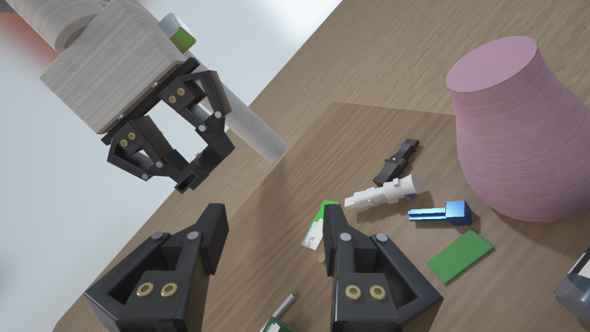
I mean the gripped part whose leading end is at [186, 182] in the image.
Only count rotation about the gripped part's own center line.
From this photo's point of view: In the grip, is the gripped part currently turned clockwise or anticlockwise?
Anticlockwise
